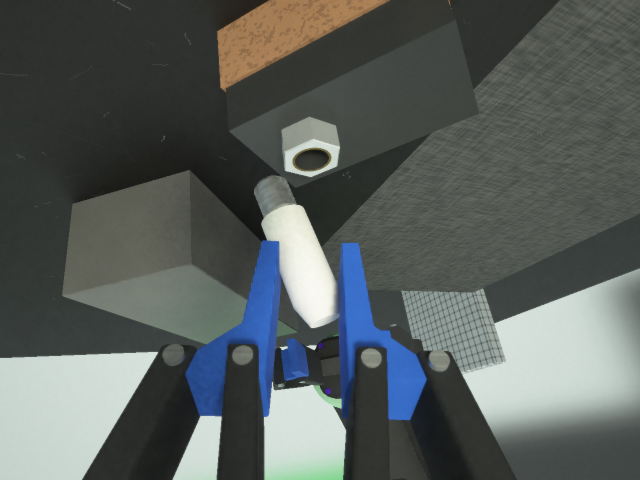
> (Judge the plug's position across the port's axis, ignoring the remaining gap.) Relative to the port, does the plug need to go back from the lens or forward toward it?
Back from the lens, 4.2 mm.

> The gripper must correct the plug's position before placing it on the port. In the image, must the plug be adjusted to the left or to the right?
To the right

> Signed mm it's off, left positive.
15.7 mm

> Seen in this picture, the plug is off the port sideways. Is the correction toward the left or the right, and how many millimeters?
Toward the right, 15.7 mm

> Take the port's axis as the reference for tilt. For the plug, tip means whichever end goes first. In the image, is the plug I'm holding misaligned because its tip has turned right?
No

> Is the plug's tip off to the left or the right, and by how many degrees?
The left, 14°
